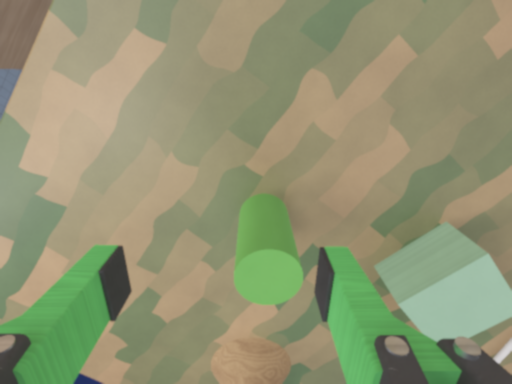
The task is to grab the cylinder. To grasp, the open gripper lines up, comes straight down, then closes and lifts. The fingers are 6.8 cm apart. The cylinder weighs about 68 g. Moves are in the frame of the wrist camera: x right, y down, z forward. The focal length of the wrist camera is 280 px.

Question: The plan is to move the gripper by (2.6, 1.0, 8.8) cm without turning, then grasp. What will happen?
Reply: It's held firmly, and lifts cleanly.

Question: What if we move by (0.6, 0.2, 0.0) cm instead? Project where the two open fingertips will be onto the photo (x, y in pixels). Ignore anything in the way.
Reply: (145, 275) and (333, 276)

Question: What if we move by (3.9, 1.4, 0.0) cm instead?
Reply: (235, 308) and (422, 309)

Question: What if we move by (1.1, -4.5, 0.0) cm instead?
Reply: (159, 142) and (347, 145)

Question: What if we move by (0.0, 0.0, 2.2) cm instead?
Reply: (150, 255) and (306, 256)

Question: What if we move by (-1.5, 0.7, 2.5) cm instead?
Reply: (121, 268) and (272, 269)

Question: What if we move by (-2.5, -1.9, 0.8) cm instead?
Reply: (74, 214) and (249, 215)

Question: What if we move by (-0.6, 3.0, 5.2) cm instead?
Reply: (159, 297) and (284, 298)
